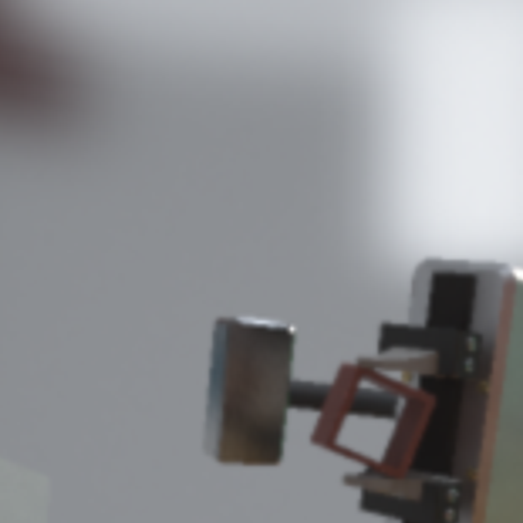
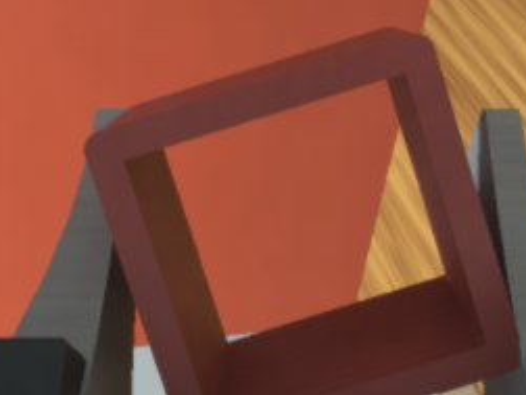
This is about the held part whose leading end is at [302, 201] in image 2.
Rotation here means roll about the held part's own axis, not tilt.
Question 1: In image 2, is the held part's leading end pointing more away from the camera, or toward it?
Away
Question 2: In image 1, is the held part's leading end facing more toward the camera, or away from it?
Toward
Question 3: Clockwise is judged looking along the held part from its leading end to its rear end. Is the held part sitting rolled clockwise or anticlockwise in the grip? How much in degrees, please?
17° clockwise
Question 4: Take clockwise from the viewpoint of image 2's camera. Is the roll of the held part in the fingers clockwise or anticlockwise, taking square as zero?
Anticlockwise
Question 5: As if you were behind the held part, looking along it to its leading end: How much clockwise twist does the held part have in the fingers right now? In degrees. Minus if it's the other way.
-17
